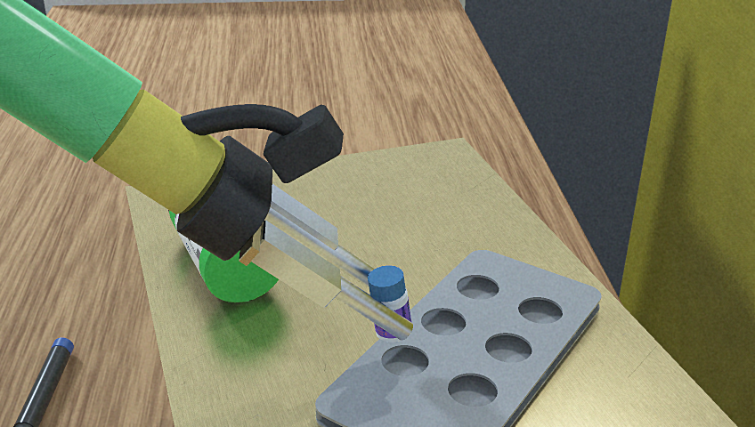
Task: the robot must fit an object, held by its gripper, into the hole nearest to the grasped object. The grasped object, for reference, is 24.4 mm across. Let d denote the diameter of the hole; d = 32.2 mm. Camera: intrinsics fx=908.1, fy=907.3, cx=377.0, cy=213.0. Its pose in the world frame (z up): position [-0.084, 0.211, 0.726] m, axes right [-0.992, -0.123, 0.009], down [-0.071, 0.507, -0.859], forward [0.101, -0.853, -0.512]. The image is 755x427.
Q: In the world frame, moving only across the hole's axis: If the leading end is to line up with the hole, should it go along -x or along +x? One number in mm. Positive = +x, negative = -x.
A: -8

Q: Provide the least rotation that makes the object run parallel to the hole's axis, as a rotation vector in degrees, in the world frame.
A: [2, -8, 0]

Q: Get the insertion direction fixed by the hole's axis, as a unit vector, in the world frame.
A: [0.00, 0.00, -1.00]

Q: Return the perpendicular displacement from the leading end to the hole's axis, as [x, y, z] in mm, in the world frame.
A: [-7.6, -1.4, 0.0]

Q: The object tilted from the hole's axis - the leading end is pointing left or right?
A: right
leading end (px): (394, 332)
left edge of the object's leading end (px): (379, 333)
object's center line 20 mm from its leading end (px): (390, 308)
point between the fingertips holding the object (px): (403, 314)
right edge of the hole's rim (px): (429, 361)
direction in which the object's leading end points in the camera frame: [0.13, 0.84, 0.52]
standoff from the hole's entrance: 24 mm
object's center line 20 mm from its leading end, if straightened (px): (395, 308)
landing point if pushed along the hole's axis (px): (393, 360)
